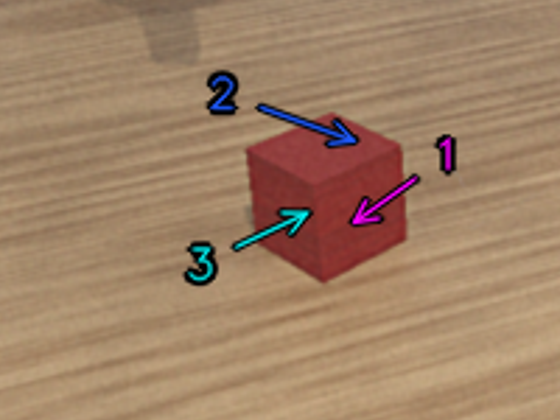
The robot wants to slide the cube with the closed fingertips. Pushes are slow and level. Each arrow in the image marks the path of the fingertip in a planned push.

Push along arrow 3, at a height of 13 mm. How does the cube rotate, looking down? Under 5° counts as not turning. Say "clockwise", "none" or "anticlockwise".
clockwise
